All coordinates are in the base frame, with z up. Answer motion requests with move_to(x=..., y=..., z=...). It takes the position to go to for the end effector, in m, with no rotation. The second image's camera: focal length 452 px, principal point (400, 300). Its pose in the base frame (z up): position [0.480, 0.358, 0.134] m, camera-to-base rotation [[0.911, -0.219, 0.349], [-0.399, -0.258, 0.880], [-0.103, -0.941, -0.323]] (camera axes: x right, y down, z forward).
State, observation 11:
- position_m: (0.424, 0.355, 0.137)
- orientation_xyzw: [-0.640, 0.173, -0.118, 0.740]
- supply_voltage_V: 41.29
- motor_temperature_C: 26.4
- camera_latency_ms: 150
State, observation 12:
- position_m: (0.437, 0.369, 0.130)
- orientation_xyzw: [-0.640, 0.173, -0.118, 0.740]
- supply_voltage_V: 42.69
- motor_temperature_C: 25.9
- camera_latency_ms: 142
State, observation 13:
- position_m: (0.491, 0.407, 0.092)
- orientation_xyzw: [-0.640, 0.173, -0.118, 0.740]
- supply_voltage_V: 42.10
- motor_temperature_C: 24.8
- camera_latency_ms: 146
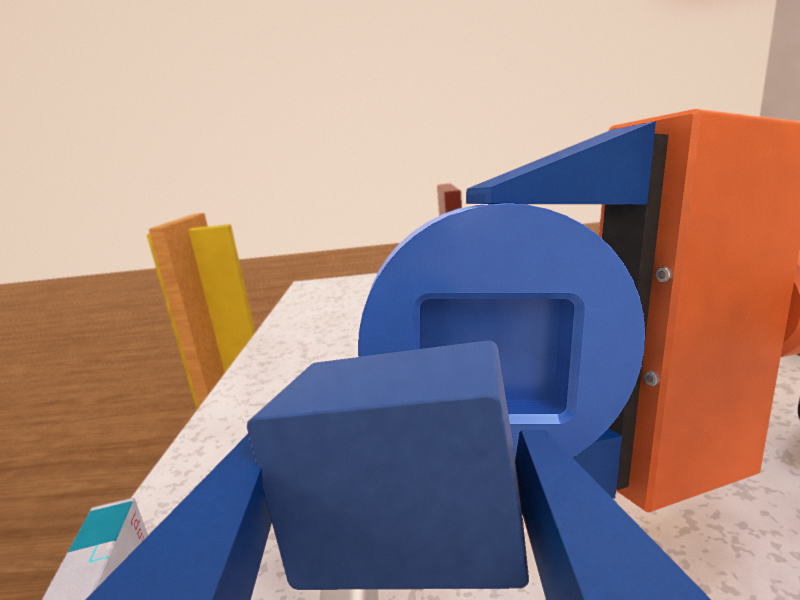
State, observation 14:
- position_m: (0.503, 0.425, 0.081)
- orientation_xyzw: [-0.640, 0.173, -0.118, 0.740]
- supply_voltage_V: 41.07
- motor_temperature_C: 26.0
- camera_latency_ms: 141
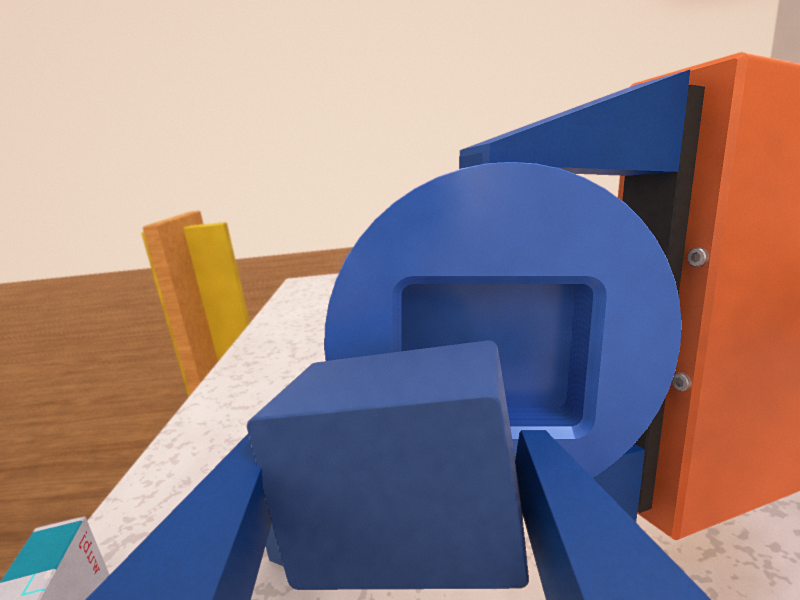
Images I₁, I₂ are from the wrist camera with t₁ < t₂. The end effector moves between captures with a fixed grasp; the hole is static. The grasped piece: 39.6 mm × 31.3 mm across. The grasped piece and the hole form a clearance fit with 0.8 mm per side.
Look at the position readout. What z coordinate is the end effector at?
0.081
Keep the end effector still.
move_to(x=0.503, y=0.425, z=0.081)
